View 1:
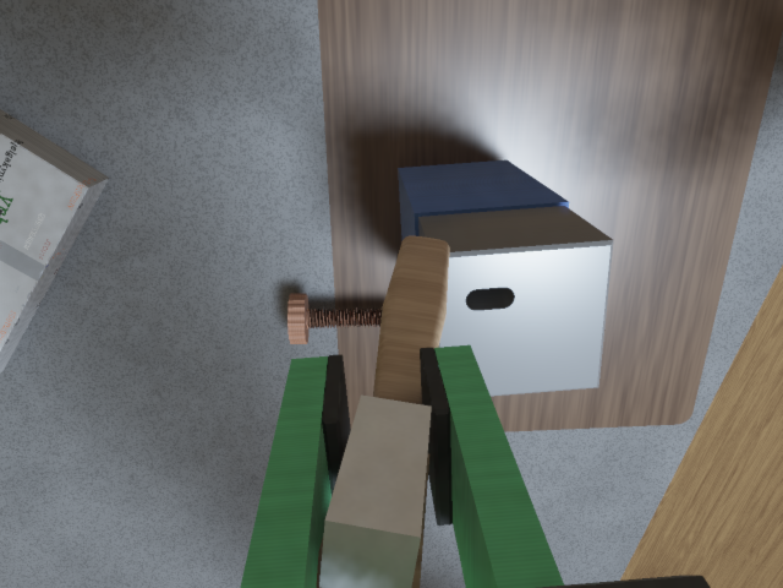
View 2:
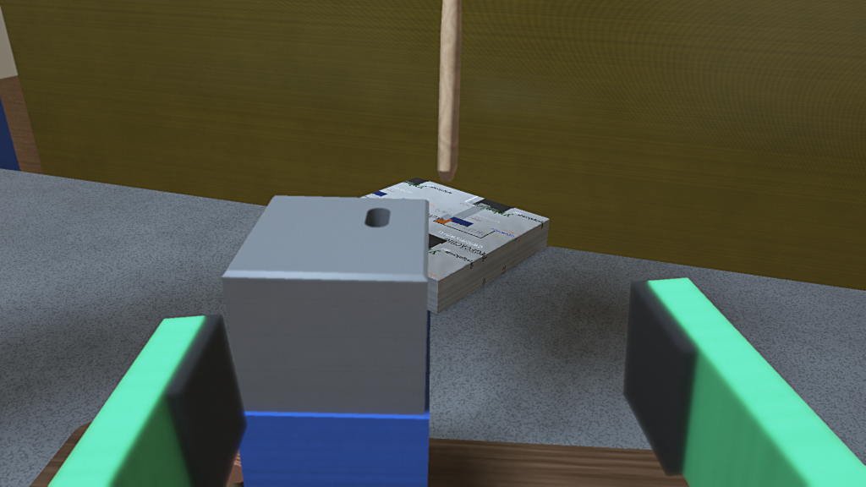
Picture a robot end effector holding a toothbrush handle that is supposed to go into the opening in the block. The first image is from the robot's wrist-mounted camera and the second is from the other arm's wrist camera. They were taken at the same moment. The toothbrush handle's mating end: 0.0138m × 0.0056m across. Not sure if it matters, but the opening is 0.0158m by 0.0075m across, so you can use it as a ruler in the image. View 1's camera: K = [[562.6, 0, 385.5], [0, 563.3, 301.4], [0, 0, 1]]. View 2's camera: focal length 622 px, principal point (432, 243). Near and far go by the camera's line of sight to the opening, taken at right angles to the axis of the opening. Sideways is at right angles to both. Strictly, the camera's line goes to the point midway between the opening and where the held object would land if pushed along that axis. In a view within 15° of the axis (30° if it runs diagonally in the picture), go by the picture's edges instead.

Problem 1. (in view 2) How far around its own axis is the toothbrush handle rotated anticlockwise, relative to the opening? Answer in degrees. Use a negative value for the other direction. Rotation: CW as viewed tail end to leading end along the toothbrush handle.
-10
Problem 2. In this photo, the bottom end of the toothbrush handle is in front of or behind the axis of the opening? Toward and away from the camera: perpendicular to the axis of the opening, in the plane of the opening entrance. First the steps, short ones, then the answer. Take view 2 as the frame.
View 2: leading end at (447, 179), opening at (377, 217)
View 1: leading end at (426, 242), opening at (490, 299)
Let g be the gap along the axis, d the offset away from view 2's camera, and s the offset to the right in view 2
s ≈ 22.5 mm
In view 2 it looks 12.6 mm out along the axis: 0.92 g + 0.39 d - 0.02 s = 12.6
In view 1 it looks -8.4 mm across the axis (right is positive): -0.91 d + 0.42 s = -8.4
Solving: g = 5.9 mm, d = 19.6 mm
So: behind
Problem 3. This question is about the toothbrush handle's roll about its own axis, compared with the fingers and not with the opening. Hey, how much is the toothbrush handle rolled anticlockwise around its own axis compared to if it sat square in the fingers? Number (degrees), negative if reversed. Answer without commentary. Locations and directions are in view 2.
-10
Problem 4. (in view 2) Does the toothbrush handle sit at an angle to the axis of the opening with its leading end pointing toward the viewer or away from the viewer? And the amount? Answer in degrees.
toward, 9°
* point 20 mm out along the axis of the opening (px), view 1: (505, 326)
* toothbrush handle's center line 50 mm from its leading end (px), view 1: (413, 316)
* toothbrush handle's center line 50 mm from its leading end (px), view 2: (451, 24)
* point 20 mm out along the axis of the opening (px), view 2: (376, 156)
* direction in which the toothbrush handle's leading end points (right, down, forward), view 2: [-0.02, 0.96, 0.28]
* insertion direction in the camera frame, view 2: [-0.03, 0.90, 0.43]
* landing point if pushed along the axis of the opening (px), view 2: (446, 195)
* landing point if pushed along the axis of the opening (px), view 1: (424, 237)
